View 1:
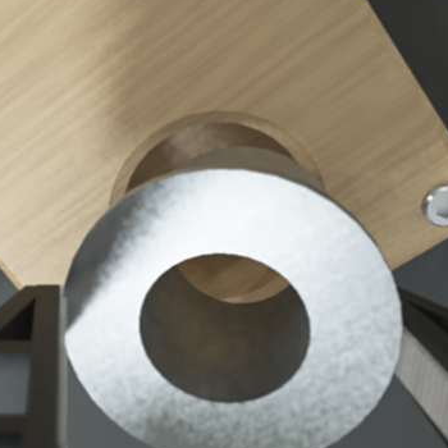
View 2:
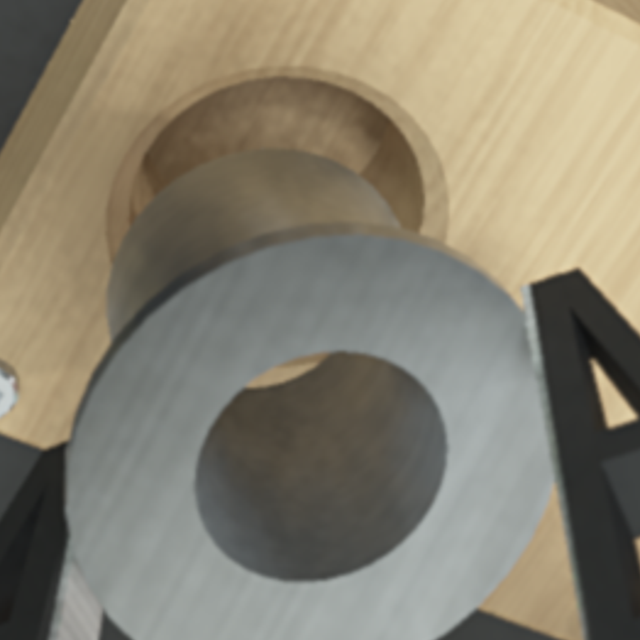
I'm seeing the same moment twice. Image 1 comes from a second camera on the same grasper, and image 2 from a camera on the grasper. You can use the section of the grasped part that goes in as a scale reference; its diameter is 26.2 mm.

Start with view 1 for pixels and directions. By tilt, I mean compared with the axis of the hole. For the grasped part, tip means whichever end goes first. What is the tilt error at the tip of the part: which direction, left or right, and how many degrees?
Right, 8.5°

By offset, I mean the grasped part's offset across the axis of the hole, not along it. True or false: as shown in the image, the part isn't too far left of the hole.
True

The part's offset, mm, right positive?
2.4 mm
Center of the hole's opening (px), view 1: (215, 219)
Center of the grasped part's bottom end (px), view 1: (238, 242)
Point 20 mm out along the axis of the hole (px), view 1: (225, 271)
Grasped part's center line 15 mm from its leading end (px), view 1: (229, 289)
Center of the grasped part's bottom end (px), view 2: (260, 291)
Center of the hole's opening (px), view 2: (279, 222)
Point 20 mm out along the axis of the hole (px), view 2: (296, 356)
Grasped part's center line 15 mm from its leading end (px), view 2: (294, 386)
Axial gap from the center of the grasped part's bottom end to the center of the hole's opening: 9.3 mm
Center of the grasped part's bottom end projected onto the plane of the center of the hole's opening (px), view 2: (255, 233)
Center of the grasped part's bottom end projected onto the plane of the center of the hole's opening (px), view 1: (233, 219)

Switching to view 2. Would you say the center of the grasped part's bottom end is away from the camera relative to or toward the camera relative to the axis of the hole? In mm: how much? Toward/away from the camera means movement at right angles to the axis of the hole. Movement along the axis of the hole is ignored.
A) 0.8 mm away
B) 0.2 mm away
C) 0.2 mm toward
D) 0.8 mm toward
A
